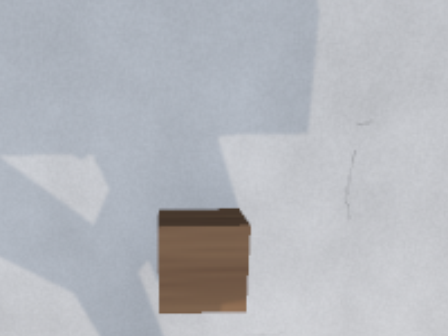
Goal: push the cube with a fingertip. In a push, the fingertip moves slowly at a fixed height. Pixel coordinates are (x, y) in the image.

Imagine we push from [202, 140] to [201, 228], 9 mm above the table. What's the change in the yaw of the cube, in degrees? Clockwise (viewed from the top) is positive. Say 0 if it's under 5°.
0
